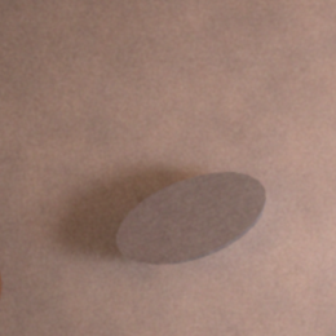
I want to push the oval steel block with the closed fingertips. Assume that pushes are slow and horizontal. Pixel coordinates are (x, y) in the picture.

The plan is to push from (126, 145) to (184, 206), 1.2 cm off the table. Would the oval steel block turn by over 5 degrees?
No
